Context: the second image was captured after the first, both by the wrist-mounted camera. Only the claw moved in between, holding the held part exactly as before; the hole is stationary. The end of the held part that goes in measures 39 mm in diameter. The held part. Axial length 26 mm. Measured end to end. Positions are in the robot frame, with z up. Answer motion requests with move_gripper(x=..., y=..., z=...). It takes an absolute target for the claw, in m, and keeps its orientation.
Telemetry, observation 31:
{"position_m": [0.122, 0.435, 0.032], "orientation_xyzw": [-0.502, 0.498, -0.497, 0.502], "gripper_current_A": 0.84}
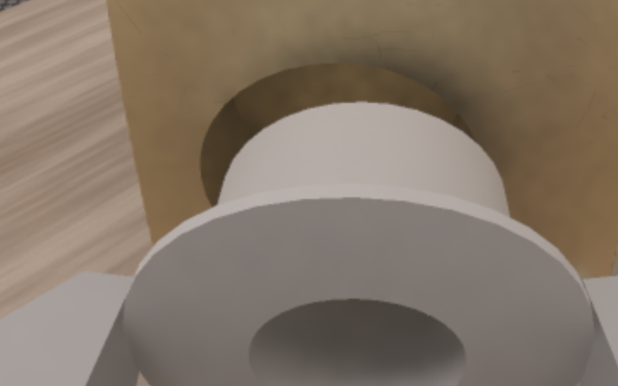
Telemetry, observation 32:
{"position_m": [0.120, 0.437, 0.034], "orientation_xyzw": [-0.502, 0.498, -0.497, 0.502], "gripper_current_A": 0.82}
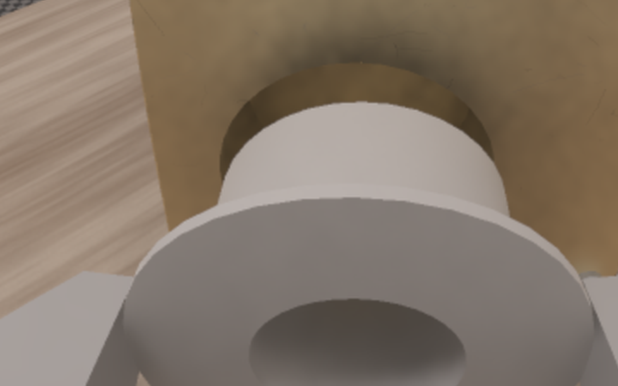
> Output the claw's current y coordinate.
0.437
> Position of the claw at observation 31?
[0.122, 0.435, 0.032]
